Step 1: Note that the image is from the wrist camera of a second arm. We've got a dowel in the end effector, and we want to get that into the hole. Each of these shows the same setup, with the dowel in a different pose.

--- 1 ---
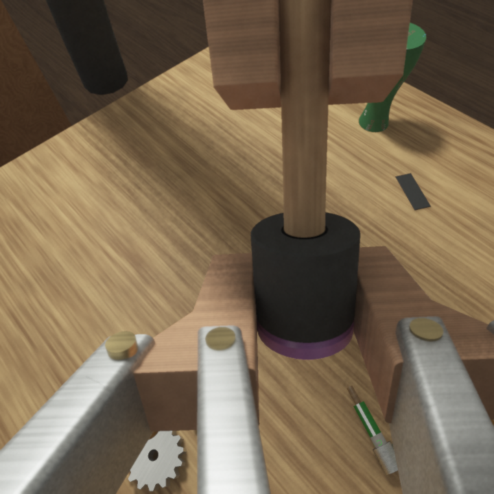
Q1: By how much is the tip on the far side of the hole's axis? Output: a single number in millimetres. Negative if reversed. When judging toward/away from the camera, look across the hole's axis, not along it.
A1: 0
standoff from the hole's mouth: 0 mm

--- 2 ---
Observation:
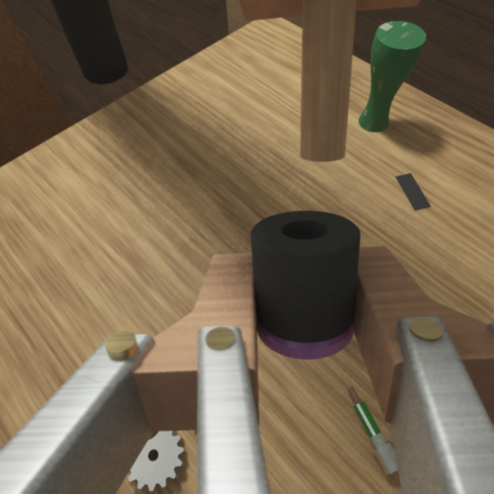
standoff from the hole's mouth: 14 mm

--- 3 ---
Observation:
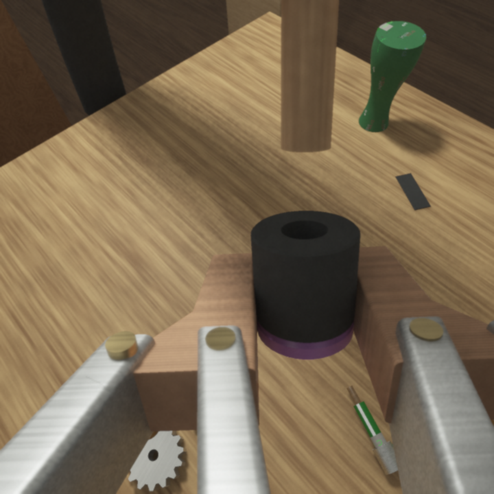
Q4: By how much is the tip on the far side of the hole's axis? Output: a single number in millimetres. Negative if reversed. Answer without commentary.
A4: -6
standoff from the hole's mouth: 17 mm
